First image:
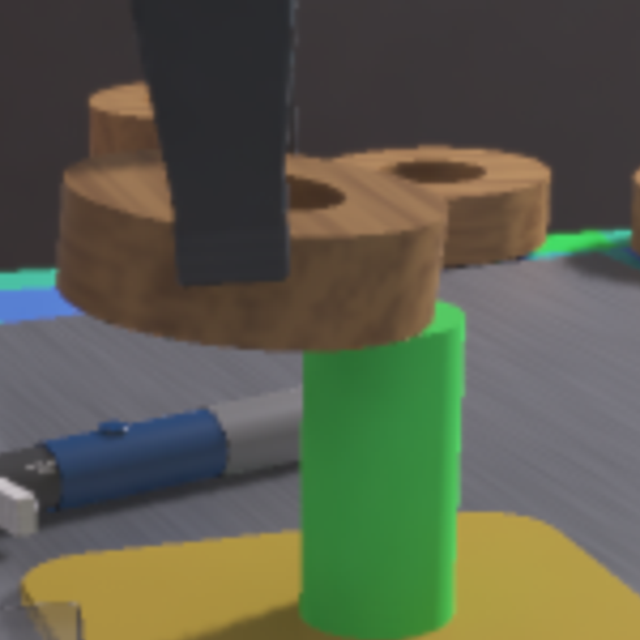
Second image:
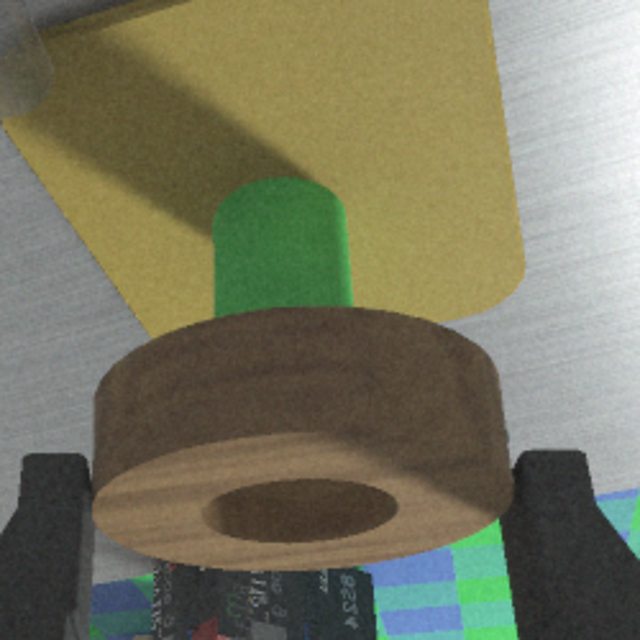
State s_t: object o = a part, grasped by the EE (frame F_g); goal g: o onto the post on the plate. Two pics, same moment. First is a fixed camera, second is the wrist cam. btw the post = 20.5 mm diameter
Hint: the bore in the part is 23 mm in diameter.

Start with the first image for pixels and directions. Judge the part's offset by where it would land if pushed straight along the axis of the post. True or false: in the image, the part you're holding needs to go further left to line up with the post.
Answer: False
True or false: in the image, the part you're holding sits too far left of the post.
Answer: True
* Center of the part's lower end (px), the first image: x=243, y=299
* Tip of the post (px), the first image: x=383, y=316
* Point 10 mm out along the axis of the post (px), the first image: x=385, y=238
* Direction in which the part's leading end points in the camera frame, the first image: [-0.06, 0.90, 0.43]
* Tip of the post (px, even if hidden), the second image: x=290, y=454
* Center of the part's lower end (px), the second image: x=292, y=404
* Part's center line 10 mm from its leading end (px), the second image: x=297, y=481
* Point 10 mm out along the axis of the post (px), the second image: x=294, y=520
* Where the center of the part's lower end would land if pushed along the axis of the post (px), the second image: x=291, y=386
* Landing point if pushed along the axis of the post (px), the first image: x=243, y=319
